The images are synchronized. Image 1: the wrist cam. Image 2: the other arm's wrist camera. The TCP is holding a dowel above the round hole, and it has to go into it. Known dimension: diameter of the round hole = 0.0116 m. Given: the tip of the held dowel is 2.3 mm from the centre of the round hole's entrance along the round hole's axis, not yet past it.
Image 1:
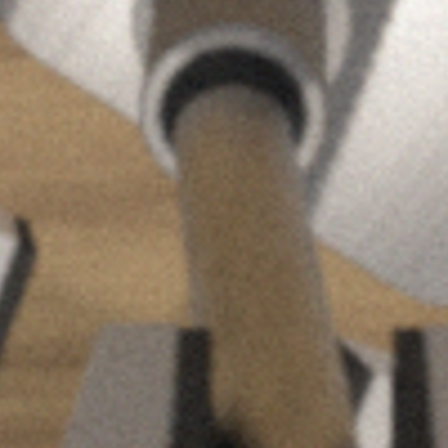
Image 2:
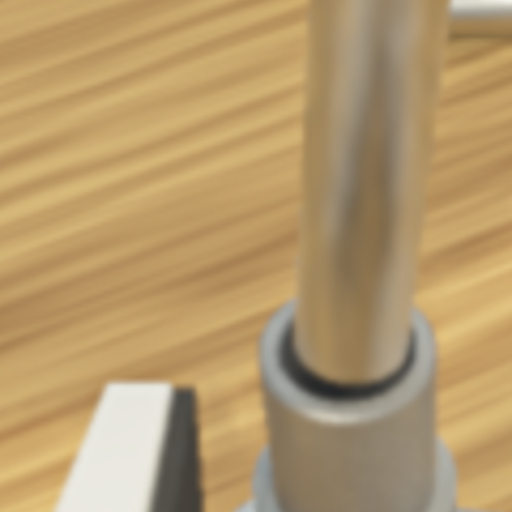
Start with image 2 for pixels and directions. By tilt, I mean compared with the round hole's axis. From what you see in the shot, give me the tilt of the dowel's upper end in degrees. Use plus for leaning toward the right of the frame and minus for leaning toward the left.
5°
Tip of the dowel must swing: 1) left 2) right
2
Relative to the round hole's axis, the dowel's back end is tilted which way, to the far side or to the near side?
Far side
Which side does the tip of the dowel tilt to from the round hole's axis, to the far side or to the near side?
Near side
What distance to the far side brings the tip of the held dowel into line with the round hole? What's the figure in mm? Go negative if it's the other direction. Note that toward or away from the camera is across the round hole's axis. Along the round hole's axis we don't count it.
1.1
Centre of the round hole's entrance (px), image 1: [233, 116]
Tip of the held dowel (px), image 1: [232, 141]
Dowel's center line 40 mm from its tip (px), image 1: [275, 404]
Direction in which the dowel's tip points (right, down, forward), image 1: [-0.10, -0.58, 0.81]
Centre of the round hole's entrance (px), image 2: [347, 347]
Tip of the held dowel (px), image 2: [351, 339]
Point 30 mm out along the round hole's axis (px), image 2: [332, 72]
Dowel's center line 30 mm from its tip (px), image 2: [376, 47]
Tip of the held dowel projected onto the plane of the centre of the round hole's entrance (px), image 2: [352, 356]
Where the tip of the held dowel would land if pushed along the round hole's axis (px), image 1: [233, 129]
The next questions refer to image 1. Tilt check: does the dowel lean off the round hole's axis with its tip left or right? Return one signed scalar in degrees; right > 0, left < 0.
-6
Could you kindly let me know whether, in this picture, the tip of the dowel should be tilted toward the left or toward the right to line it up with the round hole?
The tip should be tilted toward the right.
